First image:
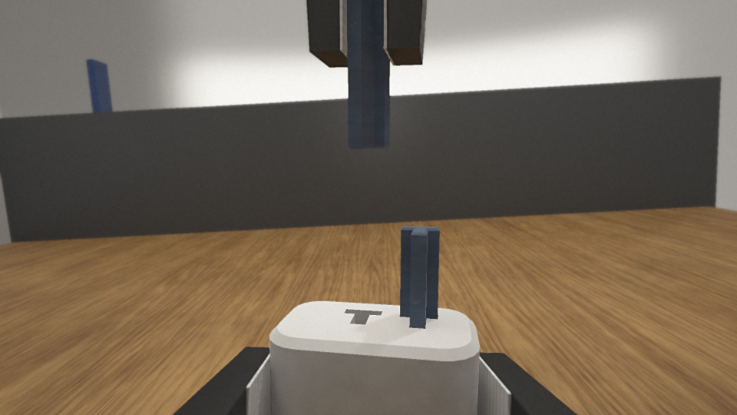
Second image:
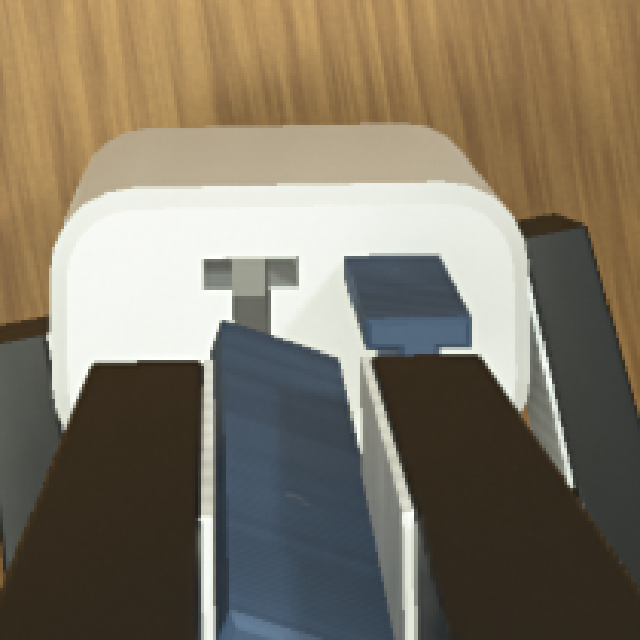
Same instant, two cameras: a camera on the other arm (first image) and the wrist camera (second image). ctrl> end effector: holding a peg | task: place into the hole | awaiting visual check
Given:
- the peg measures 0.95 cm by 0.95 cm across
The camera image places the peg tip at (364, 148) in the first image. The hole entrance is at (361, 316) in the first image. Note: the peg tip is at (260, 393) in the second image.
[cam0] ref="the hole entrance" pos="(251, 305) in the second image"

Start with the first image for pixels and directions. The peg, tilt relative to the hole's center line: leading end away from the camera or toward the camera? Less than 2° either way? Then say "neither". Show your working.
Leading end at (364, 148)
30 mm back along its center line: (364, 22)
If it were straight, that would be at (364, 24)
The difference has a component of 2.1 px toward the camera
At about 1.25 px/mm, that's 2.1 / 1.25 = 1.7 mm
Its back end leans asin(1.7 / 30) = 3° that way, so its leading end points away from the camera
So: away
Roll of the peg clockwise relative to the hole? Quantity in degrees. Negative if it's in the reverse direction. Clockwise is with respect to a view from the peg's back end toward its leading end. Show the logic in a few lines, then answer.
Across its leading end, its midline runs from (350, 148) to (379, 148)
Matched to the hole, that would run from (348, 148) to (380, 148)
So it's rolled about 20° clockwise
So: +20
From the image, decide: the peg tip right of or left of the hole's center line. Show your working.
Leading end at (364, 148), hole at (361, 316)
Gap along the axis ≈ 42.4 mm
Pushed straight in, it lands at (363, 310)
Its miss has a component of 2.8 px right
Scale that way ≈ 3.86 px/mm
Offset = 2.8 / 3.86 = 0.7 mm
So: right
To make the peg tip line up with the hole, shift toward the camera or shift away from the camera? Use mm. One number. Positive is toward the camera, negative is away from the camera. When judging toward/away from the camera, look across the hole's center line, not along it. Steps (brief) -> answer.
The first image: leading end at (364, 148), hole at (361, 316)
The second image: leading end at (260, 393), hole at (251, 305)
Let g be the gap along the axis, d the offset away from the first image's camera, and s the offset to the right in the first image
s ≈ 0.7 mm
In the first image it looks 41.2 mm out along the axis: 0.93 g + 0.36 d = 41.2
In the second image it looks 6.5 mm out along the axis: 0.26 g - 0.96 d - 0.11 s = 6.5
Solving: g = 42.5 mm, d = 4.7 mm
So: +4.7
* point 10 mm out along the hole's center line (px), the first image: (361, 278)
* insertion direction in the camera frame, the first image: [0.00, 0.99, 0.12]
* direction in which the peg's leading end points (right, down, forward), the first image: [0.00, 0.98, 0.17]
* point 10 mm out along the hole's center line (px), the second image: (253, 334)
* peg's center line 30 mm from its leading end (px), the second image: (275, 585)
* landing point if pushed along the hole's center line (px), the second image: (249, 258)
